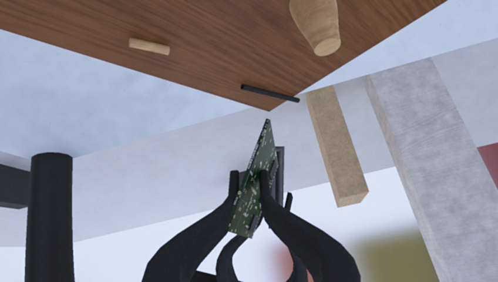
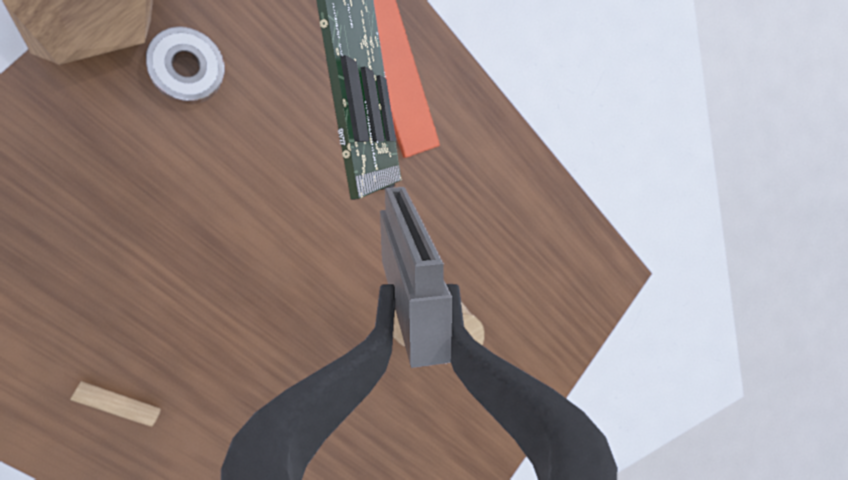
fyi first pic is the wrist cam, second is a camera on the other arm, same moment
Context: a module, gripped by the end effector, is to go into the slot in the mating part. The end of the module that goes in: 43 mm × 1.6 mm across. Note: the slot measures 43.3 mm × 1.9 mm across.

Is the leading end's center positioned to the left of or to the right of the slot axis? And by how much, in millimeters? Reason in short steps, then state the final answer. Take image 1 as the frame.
Leading end at [264, 200], slot at [276, 188]
Gap along the axis ≈ 9.9 mm
Pushed straight in, it lands at [264, 198]
Its miss has a component of 12.3 px to the left
Scale that way ≈ 1.71 px/mm
Offset = 12.3 / 1.71 = 7.2 mm
Answer: left, 7.2 mm

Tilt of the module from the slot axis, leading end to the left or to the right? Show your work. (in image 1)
Leading end at [264, 200]
50 mm back along its center line: [252, 180]
If it were straight, that would be at [263, 217]
The difference has a component of 10.1 px to the left
At about 2.54 px/mm, that's 10.1 / 2.54 = 4.0 mm
Its rear end leans asin(4.0 / 50) = 5° that way, so its leading end points to the right
Answer: right

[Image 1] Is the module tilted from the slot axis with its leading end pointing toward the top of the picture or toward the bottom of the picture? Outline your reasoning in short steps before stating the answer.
Leading end at [264, 200]
50 mm back along its center line: [252, 180]
If it were straight, that would be at [263, 217]
The difference has a component of 35.9 px toward the top of the picture
At about 2.57 px/mm, that's 35.9 / 2.57 = 14.0 mm
Its rear end leans asin(14.0 / 50) = 16° that way, so its leading end points toward the bottom of the picture
Answer: down

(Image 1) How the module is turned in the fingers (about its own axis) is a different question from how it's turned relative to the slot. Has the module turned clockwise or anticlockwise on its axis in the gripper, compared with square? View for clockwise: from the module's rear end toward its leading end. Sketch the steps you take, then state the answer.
Across its leading end, its midline runs from [250, 238] to [277, 164]
Square in the fingers, that would run from [265, 240] to [263, 163]
So it's rolled about 22° clockwise
Answer: clockwise

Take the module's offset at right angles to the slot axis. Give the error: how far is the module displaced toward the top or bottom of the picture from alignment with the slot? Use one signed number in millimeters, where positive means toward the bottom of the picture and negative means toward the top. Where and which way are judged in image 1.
+5.6 mm

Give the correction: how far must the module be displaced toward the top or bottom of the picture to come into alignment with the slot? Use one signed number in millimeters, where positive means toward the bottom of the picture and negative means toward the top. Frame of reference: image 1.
-5.6 mm

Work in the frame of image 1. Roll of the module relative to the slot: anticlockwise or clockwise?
clockwise
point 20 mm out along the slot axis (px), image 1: [278, 192]
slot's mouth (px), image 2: [409, 218]
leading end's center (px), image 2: [380, 188]
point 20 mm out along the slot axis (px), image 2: [407, 134]
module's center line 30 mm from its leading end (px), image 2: [357, 45]
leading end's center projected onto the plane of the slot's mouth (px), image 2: [382, 230]
